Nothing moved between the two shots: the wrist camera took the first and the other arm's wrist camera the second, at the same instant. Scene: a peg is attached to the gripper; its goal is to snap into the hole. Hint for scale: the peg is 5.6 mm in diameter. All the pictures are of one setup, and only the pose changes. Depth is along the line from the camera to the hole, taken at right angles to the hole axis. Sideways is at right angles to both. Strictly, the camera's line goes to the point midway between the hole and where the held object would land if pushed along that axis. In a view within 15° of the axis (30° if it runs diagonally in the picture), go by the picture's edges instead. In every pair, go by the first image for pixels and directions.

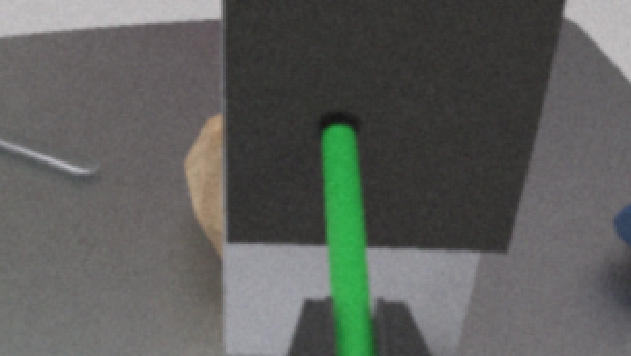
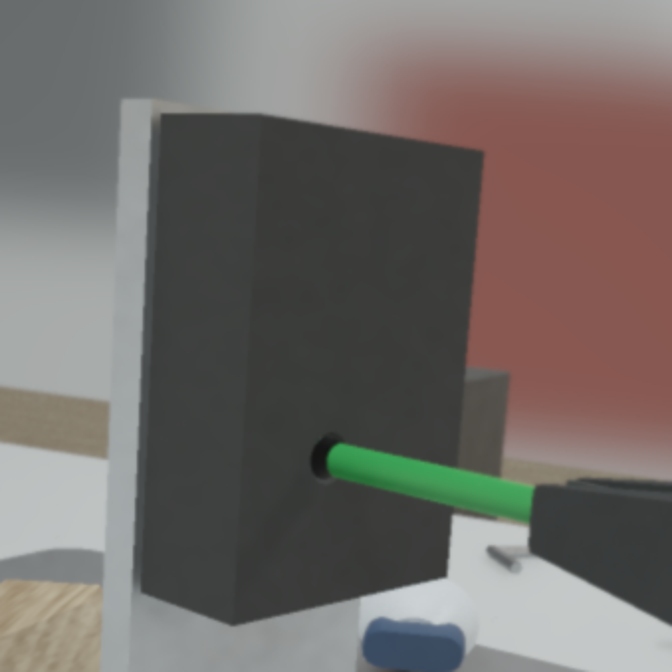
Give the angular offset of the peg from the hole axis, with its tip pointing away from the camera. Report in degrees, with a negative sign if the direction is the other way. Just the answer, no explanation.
0

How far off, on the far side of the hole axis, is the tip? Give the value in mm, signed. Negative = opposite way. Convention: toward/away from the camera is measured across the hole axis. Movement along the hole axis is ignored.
0.0

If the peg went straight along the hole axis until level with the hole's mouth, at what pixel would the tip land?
x=338, y=132

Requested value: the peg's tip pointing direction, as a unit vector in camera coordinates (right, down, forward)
[0.02, -0.70, 0.72]

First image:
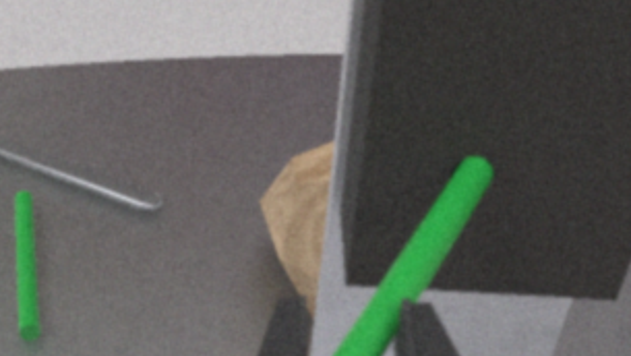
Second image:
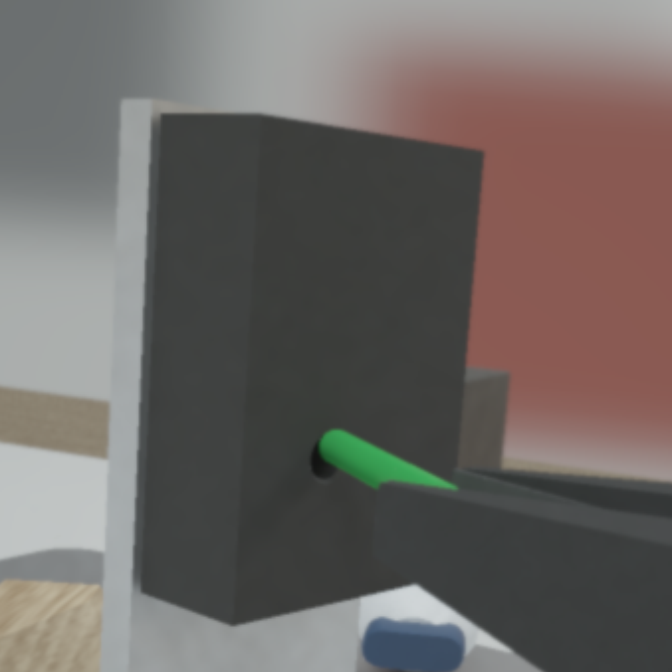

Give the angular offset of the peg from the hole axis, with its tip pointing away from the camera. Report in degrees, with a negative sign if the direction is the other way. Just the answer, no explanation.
12

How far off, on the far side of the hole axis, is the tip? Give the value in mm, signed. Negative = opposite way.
-2.1

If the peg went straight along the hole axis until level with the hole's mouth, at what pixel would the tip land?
x=475, y=167

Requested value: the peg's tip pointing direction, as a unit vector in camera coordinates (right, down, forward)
[0.47, -0.57, 0.67]
